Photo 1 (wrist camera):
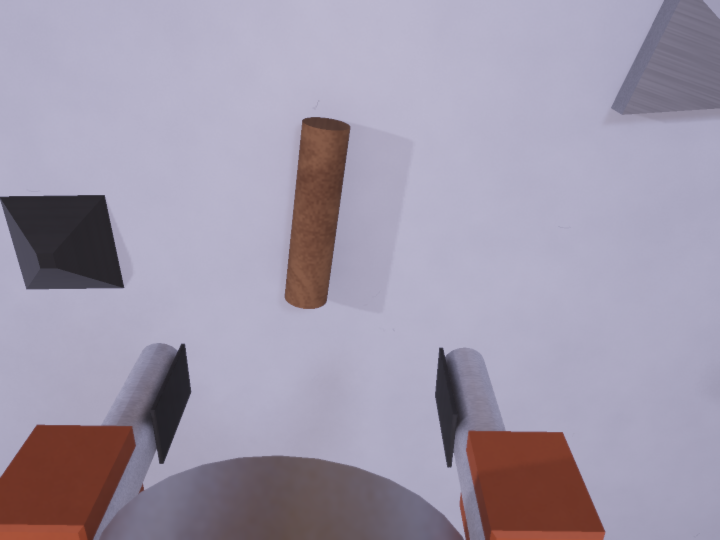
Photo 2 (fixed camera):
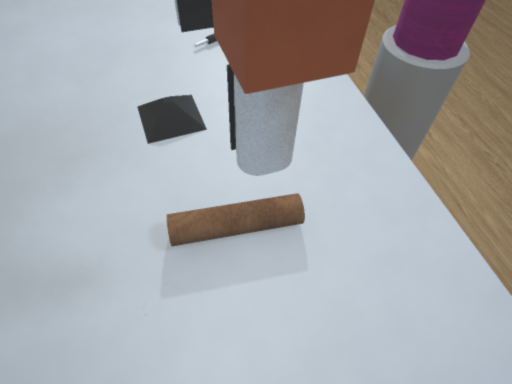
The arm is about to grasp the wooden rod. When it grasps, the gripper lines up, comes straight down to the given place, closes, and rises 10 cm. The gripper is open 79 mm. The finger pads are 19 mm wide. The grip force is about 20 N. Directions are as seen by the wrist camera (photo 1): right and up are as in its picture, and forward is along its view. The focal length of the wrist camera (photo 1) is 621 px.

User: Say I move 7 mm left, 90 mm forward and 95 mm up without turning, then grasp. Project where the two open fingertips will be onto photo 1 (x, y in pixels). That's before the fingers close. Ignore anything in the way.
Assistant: (226, 132) and (397, 135)

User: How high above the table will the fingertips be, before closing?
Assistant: 7 mm

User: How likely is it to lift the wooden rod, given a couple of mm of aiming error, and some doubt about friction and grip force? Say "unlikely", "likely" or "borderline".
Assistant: likely
